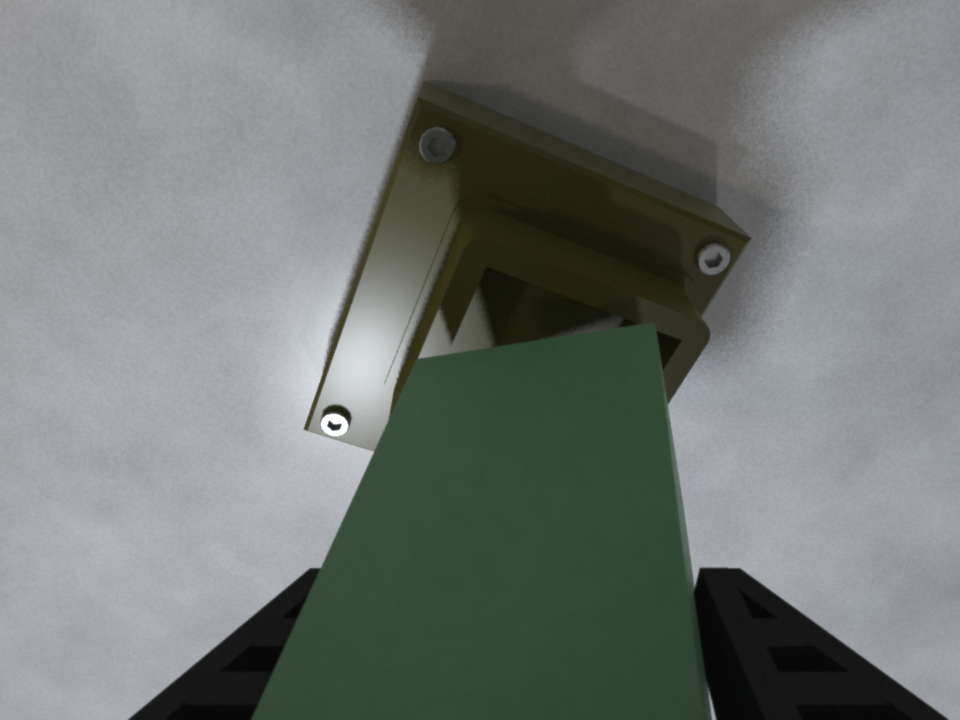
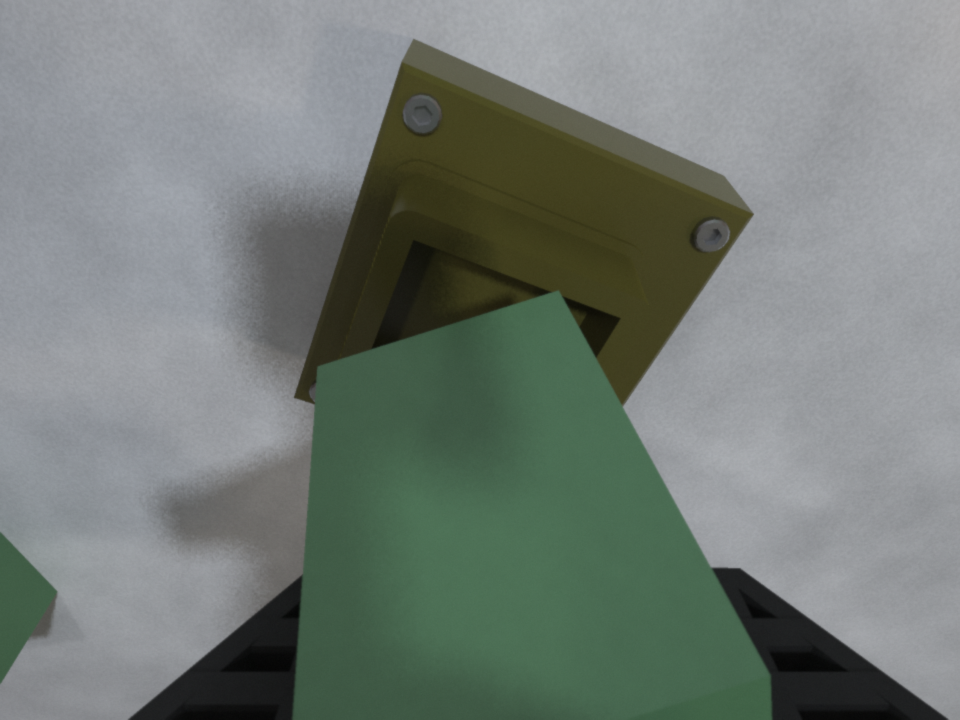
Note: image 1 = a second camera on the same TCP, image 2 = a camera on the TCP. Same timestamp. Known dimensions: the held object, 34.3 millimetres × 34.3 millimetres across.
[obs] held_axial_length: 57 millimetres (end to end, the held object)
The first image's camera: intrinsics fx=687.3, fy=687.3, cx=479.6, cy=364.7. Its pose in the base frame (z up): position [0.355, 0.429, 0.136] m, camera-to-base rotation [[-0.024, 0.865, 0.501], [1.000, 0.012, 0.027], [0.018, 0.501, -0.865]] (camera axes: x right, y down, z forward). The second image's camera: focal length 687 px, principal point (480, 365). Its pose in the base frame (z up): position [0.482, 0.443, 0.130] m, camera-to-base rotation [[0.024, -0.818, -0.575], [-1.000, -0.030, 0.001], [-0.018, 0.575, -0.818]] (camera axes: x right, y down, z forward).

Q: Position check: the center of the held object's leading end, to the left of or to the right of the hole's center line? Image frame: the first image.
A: right
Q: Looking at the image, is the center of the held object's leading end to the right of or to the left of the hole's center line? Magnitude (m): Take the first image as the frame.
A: 0.0008 m right
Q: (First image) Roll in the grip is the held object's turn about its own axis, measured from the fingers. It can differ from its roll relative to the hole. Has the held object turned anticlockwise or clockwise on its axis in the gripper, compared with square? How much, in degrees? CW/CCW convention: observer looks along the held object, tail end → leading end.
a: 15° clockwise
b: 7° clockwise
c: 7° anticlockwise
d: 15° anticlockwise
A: d
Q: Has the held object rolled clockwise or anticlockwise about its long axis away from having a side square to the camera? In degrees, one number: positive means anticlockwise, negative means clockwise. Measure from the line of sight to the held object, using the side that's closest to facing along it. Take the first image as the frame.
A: 17
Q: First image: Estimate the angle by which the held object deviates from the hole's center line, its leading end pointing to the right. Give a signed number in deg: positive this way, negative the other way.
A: 10
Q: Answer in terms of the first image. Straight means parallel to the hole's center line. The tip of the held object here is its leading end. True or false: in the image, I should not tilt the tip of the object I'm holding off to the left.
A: False
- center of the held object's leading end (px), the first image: (555, 438)
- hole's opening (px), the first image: (541, 390)
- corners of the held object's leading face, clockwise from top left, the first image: (416, 358), (654, 322), (684, 512), (476, 529)
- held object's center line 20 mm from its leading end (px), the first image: (544, 533)
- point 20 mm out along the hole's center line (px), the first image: (554, 464)
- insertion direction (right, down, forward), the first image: [-0.02, -0.50, 0.87]
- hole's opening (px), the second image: (477, 365)
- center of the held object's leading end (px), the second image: (471, 421)
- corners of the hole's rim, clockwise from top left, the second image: (413, 239), (621, 318), (529, 466), (348, 408)
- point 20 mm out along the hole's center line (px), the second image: (474, 446)
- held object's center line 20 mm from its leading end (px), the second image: (494, 519)
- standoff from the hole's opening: 0.0141 m
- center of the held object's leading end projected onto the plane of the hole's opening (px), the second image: (473, 367)
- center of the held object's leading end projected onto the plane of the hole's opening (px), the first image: (545, 388)
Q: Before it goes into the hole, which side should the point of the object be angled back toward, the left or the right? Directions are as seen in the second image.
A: It should be angled back toward the right.
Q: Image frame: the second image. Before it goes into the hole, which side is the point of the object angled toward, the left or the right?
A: It's angled toward the left.
